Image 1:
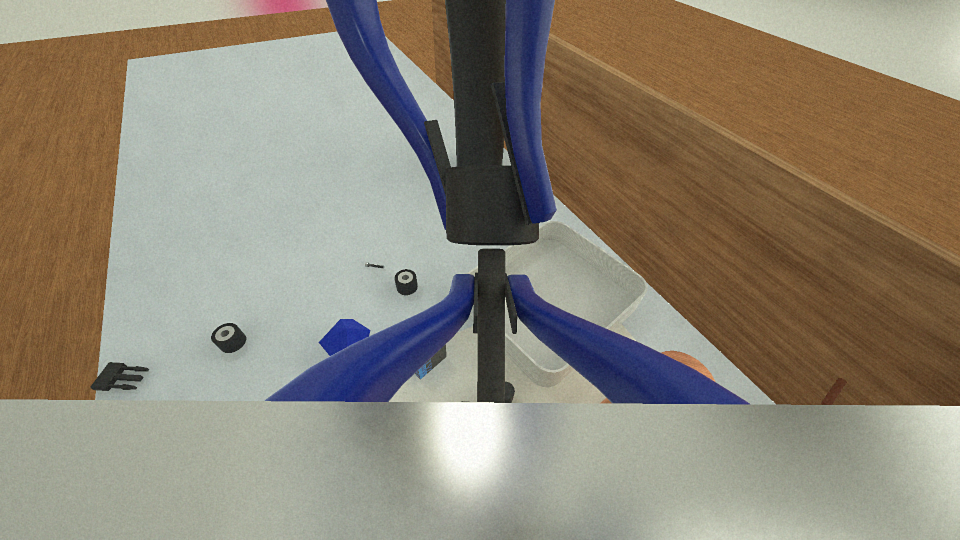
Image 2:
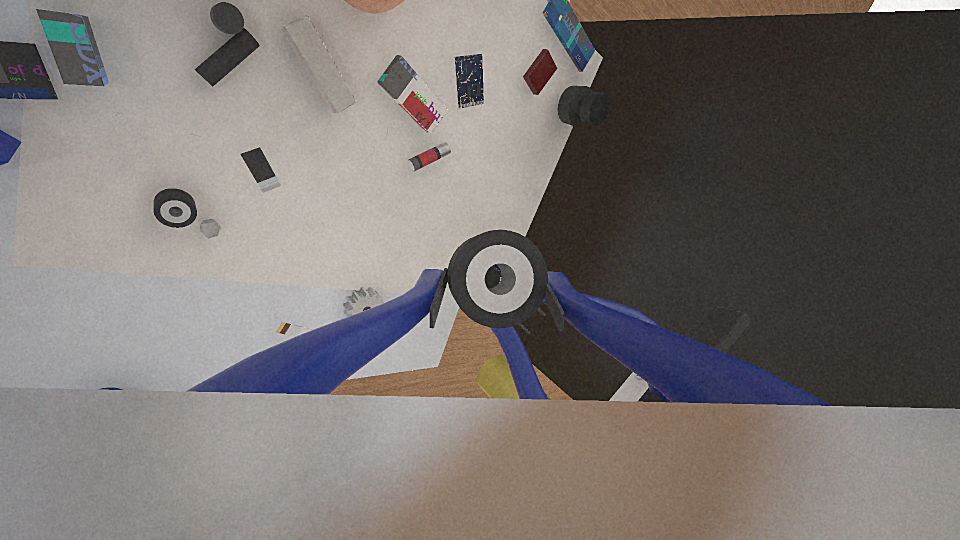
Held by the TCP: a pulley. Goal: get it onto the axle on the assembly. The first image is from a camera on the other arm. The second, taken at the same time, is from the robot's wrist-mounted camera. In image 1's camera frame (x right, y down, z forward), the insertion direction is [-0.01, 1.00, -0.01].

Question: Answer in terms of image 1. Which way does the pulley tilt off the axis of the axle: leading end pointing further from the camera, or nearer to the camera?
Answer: Further
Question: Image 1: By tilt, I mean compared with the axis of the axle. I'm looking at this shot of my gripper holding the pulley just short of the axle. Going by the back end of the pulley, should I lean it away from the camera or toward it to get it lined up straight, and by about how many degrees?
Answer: Away from the camera, 11°
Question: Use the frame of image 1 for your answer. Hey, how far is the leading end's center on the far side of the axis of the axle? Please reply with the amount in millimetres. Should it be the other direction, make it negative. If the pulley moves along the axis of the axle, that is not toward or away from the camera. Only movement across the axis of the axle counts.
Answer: 0
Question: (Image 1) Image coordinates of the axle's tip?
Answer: [491, 249]
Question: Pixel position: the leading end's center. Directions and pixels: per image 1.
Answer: [492, 240]
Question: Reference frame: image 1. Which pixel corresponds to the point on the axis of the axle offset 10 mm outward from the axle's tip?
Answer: [491, 215]
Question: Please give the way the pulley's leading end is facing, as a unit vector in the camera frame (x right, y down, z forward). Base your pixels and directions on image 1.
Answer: [0.00, 0.98, 0.18]
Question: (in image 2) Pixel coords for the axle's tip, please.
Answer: [488, 276]
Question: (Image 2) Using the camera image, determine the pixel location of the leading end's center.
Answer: [488, 275]
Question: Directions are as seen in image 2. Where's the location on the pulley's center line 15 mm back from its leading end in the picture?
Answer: [496, 278]
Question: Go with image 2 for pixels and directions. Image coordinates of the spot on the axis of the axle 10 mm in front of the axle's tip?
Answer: [489, 274]
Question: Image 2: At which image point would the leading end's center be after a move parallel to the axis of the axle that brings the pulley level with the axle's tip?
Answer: [488, 275]
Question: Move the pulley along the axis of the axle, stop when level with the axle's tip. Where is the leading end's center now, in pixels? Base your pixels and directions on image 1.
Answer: [492, 249]
